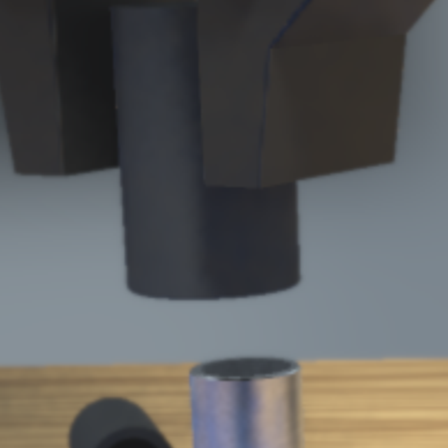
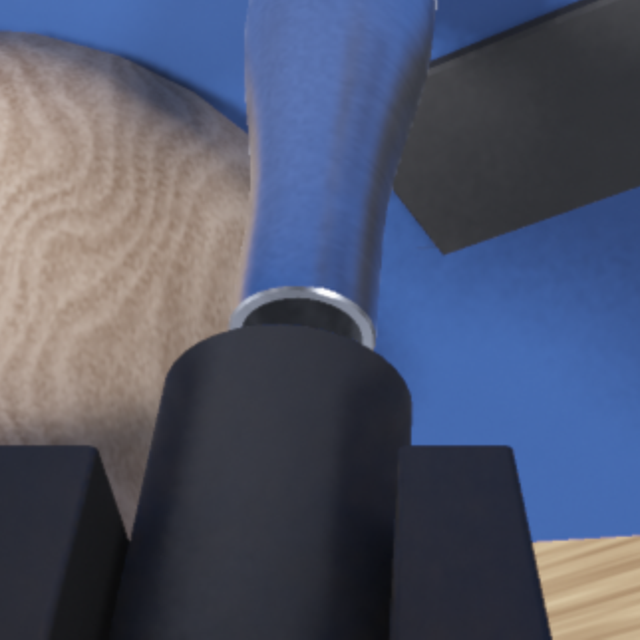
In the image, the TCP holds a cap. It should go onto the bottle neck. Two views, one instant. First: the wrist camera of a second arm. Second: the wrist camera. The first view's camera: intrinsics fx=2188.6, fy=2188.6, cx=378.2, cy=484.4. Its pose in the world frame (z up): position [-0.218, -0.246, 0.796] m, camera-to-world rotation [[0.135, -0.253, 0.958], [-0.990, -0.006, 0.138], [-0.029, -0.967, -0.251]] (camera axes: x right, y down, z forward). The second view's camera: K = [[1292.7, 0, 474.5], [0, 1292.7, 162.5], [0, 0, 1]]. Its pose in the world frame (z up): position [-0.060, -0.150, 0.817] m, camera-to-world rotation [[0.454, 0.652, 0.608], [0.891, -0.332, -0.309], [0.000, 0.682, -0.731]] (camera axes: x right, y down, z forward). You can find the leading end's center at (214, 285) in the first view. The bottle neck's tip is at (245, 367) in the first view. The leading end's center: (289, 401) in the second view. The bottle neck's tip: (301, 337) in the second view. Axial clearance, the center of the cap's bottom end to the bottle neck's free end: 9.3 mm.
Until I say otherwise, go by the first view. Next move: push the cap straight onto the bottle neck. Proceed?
Not yet. Move the cap 2.9 mm right and 3.0 mm away from the camera. Then push it straight on.

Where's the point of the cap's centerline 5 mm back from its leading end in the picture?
(211, 237)

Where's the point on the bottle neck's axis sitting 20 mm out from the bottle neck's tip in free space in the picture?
(236, 178)

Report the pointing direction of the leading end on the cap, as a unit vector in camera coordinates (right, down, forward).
[0.03, 0.97, 0.25]

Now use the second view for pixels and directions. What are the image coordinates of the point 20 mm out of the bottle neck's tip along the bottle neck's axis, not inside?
(273, 563)

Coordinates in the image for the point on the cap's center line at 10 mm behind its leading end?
(273, 522)

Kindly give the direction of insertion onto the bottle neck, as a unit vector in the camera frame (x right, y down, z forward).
[0.00, -0.68, 0.73]

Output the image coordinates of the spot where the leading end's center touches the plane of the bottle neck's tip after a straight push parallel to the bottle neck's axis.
(301, 303)

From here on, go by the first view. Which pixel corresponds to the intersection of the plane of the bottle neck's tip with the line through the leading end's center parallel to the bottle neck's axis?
(218, 373)

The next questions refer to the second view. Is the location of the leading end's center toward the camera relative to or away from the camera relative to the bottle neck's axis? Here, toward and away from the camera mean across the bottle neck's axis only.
toward

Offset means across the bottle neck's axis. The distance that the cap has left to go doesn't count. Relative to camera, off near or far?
Near
